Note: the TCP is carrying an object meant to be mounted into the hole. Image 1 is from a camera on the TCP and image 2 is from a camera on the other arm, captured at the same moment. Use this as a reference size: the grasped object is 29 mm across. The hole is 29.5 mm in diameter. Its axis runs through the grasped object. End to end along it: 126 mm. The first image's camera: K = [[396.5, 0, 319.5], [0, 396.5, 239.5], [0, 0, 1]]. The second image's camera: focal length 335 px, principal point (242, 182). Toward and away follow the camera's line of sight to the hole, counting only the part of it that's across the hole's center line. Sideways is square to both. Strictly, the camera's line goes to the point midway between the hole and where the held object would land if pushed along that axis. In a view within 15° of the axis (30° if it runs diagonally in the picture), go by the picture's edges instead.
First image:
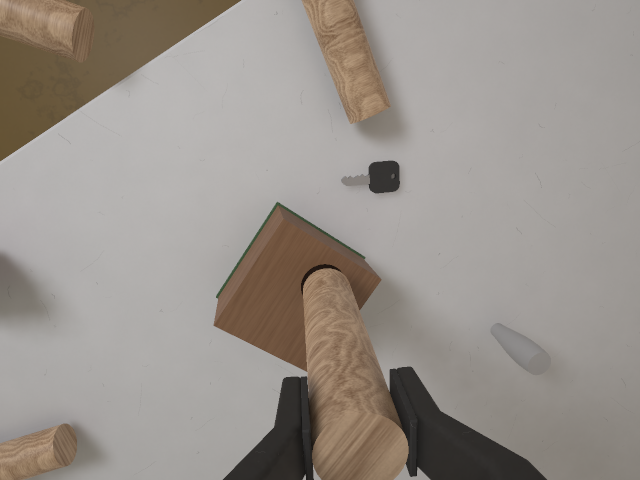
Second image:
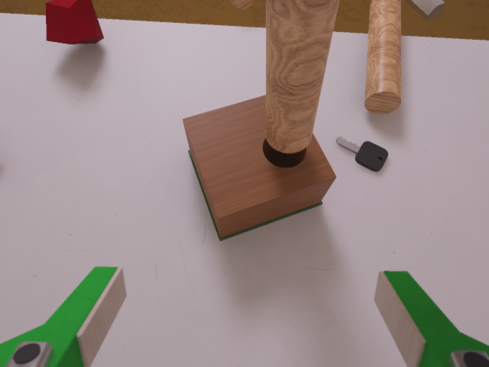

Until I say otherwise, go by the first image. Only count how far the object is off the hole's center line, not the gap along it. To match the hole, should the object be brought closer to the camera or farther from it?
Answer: Farther
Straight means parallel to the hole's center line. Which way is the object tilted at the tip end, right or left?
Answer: Right
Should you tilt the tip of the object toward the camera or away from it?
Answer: toward
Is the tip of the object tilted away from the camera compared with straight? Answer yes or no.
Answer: yes
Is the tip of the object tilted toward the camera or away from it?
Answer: away
